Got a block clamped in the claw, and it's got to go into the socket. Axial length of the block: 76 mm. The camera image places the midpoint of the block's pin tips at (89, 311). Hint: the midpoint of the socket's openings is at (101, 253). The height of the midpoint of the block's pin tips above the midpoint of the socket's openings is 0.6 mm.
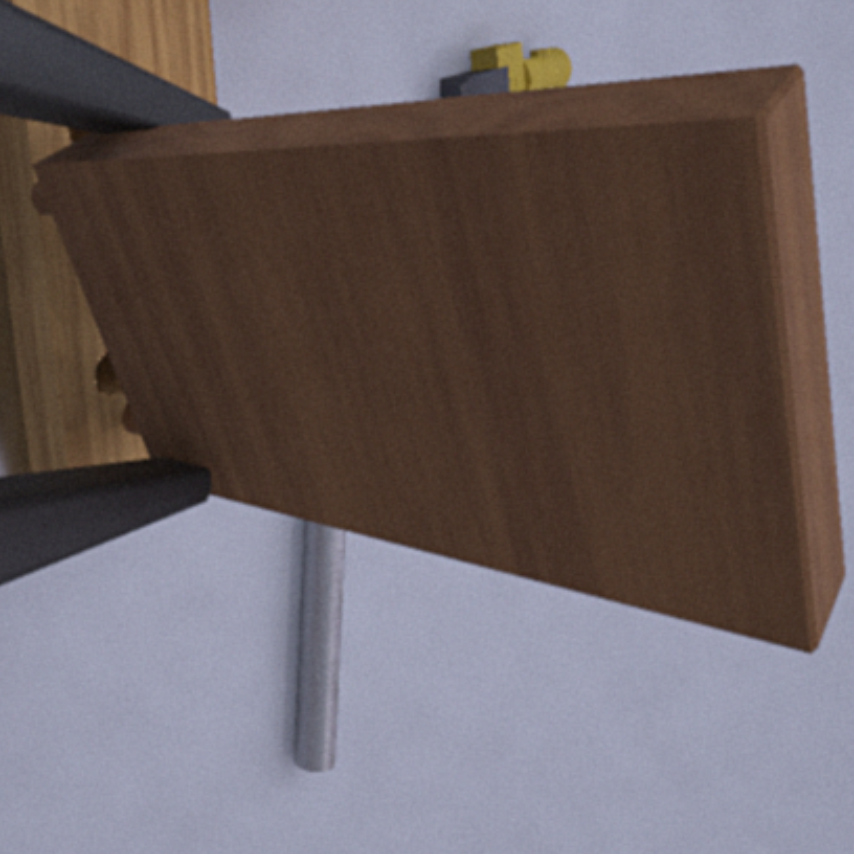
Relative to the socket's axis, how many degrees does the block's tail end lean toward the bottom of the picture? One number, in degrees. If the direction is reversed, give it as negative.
0
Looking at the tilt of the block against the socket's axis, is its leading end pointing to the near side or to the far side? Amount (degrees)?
far side, 2°
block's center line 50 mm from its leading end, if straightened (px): (475, 348)
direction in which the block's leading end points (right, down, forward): [-0.71, -0.05, 0.70]
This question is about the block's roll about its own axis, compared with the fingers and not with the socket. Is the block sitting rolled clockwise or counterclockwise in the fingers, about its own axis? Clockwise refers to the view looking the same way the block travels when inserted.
counterclockwise
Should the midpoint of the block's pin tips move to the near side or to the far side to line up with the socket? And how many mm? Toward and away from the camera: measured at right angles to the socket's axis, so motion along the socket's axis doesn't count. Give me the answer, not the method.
far side, 1.8 mm
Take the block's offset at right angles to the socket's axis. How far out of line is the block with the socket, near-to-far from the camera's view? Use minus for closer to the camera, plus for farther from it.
-1.8 mm
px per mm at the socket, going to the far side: 6.3
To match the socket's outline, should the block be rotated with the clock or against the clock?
with
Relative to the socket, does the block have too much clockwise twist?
No.
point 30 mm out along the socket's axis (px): (301, 260)
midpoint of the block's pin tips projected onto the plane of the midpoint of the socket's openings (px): (86, 310)
